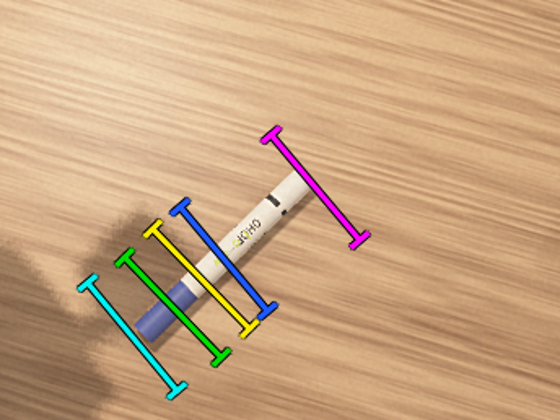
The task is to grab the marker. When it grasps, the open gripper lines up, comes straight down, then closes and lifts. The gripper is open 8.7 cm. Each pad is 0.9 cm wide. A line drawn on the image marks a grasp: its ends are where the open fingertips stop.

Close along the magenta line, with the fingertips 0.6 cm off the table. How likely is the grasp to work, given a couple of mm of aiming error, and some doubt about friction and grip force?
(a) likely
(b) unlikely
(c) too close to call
a
